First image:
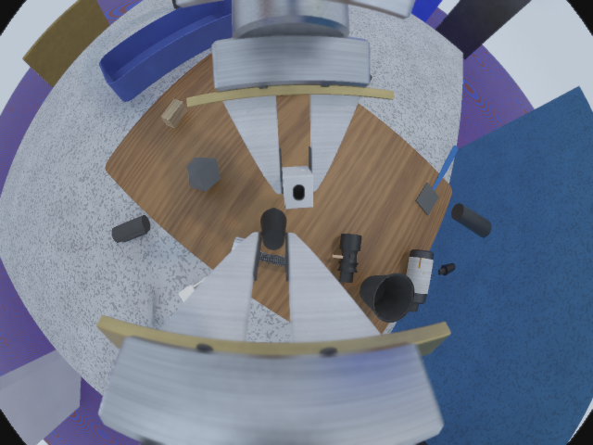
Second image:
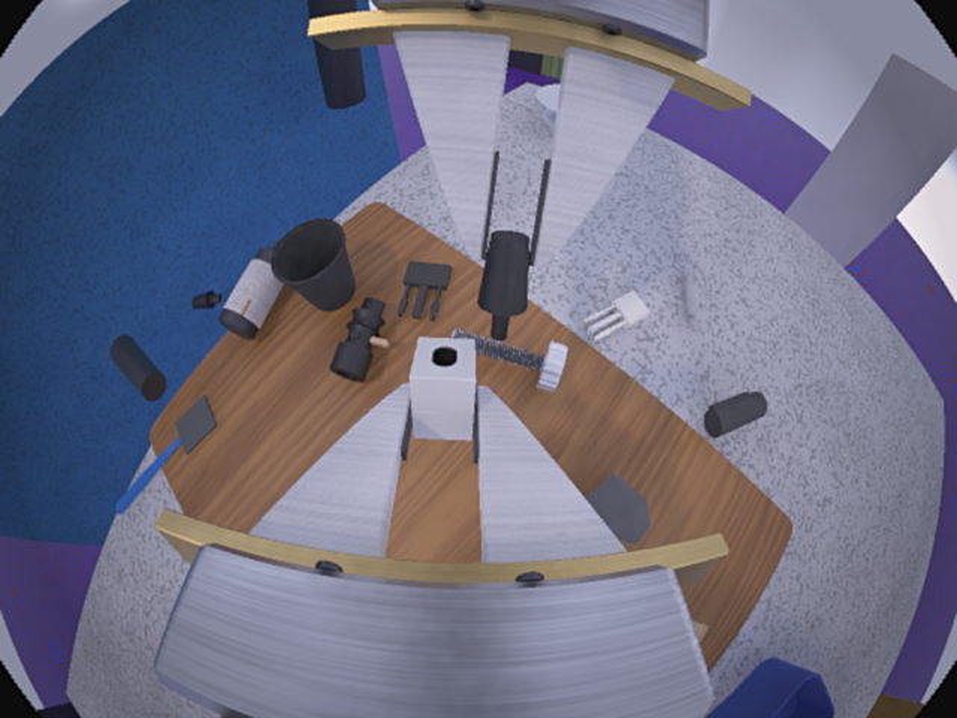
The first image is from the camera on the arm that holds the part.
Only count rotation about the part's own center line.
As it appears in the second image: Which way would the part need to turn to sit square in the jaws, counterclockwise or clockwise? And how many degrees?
clockwise, 1 degree
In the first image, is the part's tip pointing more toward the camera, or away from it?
away
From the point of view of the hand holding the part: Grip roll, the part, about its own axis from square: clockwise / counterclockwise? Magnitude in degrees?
counterclockwise, 1 degree
